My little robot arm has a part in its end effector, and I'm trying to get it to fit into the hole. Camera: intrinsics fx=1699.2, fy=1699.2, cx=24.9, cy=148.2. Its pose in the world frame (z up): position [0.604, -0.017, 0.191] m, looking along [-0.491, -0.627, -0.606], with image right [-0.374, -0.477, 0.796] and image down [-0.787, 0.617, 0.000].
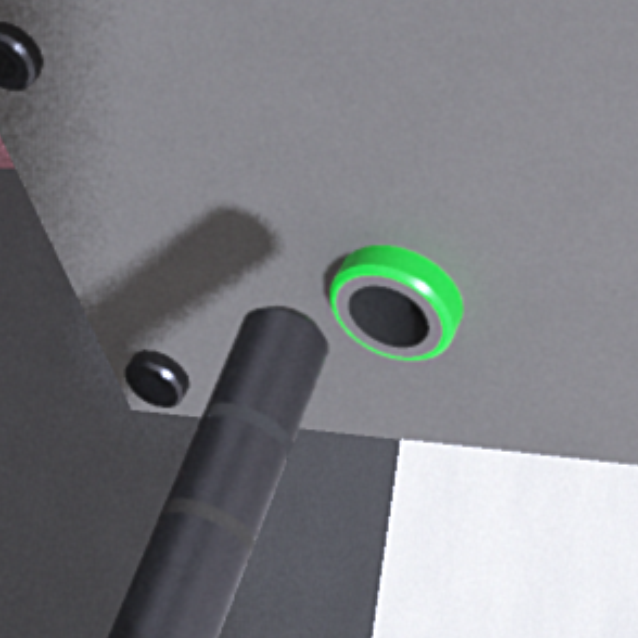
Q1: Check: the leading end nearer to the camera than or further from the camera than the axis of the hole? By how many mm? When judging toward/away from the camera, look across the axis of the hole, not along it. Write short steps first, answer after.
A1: Leading end at (290, 324), hole at (388, 316)
Gap along the axis ≈ 13.7 mm
Pushed straight in, it lands at (358, 201)
Its miss has a component of 88.2 px nearer to the camera
Scale that way ≈ 8.61 px/mm
Offset = 88.2 / 8.61 = 10.2 mm
Answer: Nearer, 10.2 mm

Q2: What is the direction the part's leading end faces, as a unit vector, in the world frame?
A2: [0.17, -0.98, 0.00]

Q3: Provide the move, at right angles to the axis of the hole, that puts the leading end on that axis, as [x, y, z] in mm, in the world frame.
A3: [-11.9, 0.0, -1.0]

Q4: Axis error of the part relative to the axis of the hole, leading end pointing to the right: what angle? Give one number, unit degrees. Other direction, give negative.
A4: -6

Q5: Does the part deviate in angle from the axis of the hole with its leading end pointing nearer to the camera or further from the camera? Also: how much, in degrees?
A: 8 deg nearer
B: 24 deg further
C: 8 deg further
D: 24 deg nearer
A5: A

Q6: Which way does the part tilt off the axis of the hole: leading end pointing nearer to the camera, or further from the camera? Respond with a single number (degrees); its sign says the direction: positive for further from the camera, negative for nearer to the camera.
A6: -8

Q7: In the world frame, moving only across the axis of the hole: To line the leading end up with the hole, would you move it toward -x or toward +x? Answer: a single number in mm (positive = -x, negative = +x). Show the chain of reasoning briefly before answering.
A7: Move to the right ≈ 6.1 mm, along [-0.58, 0.00, 0.81]
Move further from the camera ≈ 10.2 mm, along [-0.81, 0.00, -0.58]
x: 6.1 × -0.58 + 10.2 × -0.81 = -11.8 mm
Answer: +11.8
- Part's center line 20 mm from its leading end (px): (189, 572)
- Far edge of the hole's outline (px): (375, 340)
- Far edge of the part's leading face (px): (283, 338)
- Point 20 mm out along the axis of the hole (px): (293, 504)
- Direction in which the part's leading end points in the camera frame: [0.41, -0.74, 0.53]
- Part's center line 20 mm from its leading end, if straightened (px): (170, 539)
